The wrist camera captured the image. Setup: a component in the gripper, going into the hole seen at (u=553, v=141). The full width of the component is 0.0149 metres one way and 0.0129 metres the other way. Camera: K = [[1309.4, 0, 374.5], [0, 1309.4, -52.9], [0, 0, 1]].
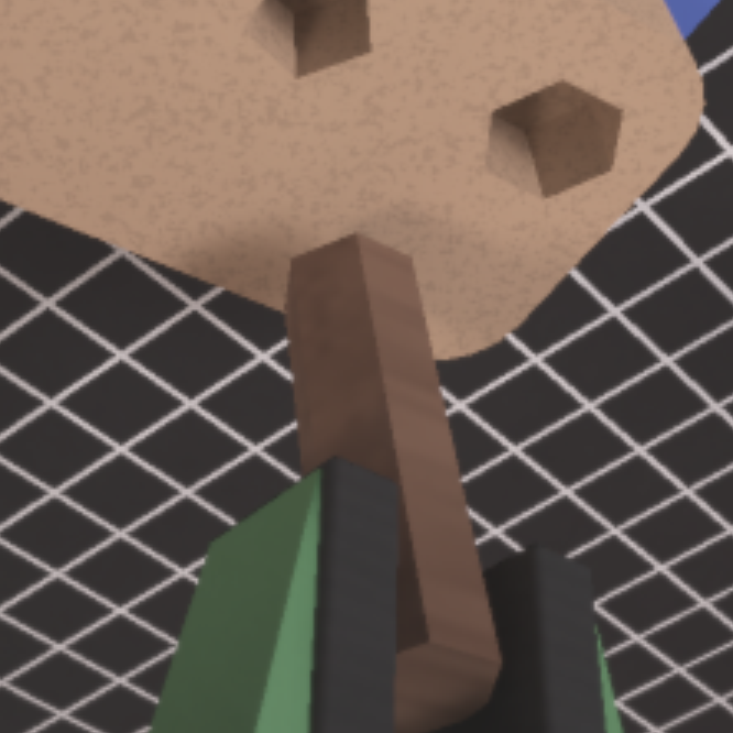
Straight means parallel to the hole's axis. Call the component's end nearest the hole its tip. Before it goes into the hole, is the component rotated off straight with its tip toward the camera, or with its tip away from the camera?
It's rotated with its tip toward the camera.
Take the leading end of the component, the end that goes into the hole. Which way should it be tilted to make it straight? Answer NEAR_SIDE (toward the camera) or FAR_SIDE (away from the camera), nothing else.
FAR_SIDE
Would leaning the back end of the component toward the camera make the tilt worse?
No
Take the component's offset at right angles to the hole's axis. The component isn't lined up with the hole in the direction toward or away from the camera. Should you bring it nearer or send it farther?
Nearer
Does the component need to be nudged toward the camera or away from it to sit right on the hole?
Toward it
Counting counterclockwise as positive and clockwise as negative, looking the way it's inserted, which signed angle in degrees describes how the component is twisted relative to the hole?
-4°
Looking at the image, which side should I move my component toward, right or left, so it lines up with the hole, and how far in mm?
Right, 24.5 mm
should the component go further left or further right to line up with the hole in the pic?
further right
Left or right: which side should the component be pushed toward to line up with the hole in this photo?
right
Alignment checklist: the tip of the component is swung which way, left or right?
left
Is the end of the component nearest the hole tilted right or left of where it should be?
left
